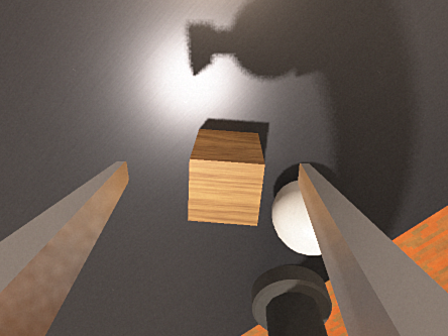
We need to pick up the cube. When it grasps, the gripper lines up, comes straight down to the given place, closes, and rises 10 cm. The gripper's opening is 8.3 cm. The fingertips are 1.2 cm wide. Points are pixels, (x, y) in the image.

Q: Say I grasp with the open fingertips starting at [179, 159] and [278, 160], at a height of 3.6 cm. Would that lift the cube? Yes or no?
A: Yes
